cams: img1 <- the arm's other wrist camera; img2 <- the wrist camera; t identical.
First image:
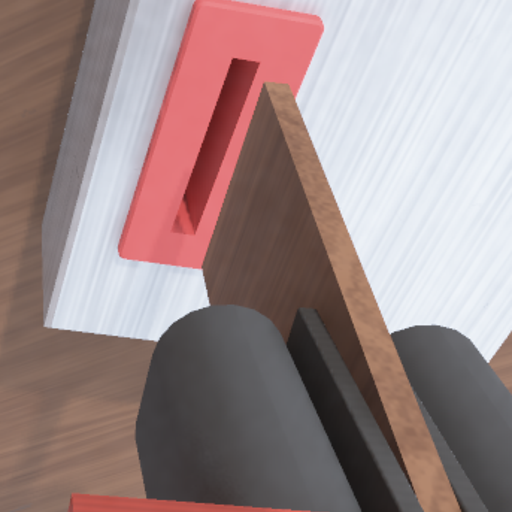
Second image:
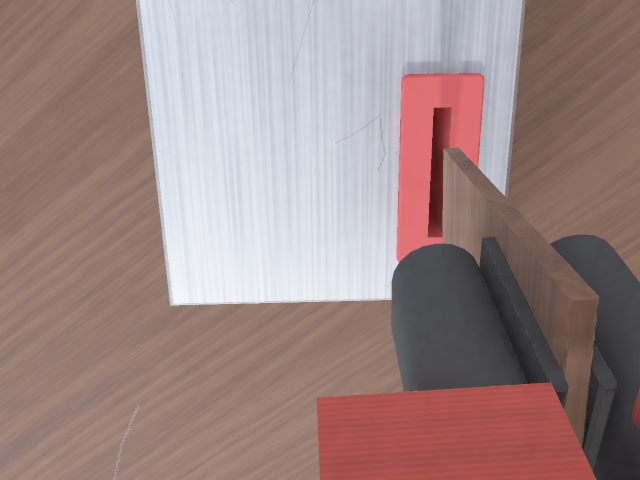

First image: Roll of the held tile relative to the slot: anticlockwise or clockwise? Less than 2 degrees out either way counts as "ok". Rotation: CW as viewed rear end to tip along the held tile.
anticlockwise

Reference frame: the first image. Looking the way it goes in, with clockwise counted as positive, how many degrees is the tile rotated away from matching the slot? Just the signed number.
-2

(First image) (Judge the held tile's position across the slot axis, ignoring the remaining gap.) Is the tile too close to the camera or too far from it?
Too close

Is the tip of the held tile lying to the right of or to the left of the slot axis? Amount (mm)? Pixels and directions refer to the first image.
2.7 mm right

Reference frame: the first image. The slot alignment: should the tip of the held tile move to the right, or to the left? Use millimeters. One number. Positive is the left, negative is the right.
2.7
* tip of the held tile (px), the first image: (241, 181)
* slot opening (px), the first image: (212, 153)
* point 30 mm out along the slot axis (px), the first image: (249, 299)
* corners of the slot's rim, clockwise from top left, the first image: (232, 57), (260, 62), (194, 235), (170, 232)
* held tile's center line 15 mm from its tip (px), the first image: (263, 258)
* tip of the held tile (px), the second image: (449, 217)
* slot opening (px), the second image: (439, 174)
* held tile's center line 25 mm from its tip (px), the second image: (481, 268)
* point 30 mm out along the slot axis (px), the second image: (473, 221)
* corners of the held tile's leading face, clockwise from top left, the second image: (443, 148), (458, 147), (456, 280), (441, 281)
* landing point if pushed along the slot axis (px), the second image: (437, 196)
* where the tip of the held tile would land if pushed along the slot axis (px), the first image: (224, 123)
